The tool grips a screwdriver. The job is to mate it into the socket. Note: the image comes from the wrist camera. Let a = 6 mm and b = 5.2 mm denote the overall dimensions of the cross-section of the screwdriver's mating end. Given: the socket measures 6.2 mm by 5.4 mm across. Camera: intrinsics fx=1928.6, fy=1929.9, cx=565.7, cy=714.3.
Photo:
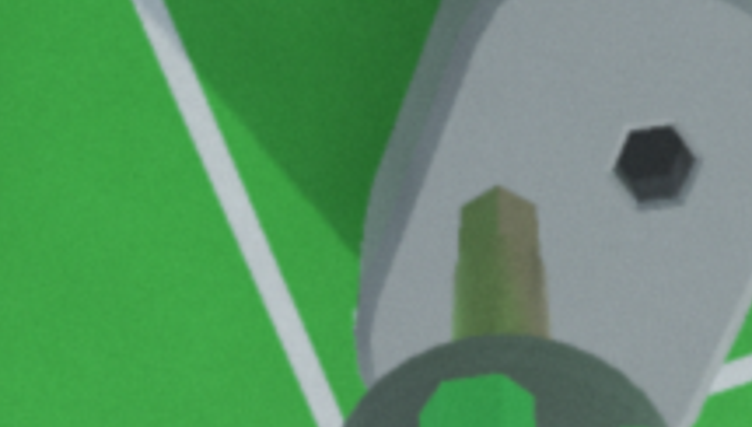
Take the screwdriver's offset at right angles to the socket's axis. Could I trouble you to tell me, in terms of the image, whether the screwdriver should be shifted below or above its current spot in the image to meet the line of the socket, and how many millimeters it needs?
Above, 0.8 mm
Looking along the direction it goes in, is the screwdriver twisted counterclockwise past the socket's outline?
Yes.
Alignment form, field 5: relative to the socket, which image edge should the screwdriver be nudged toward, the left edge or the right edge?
Right edge
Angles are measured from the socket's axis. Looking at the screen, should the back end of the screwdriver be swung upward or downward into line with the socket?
upward
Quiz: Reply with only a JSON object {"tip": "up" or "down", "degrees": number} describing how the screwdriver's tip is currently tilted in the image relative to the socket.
{"tip": "up", "degrees": 4}
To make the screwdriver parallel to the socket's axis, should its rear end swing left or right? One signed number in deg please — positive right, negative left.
1
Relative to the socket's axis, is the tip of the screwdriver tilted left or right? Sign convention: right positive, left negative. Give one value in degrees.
1
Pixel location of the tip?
x=498, y=225
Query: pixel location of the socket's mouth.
x=654, y=165
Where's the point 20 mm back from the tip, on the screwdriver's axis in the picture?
x=501, y=342
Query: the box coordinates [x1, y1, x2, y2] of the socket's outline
[614, 126, 694, 204]
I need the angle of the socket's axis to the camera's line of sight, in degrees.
16
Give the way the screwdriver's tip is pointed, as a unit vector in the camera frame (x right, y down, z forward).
[-0.04, -0.55, 0.83]
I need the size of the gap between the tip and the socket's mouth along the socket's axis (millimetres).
12.1
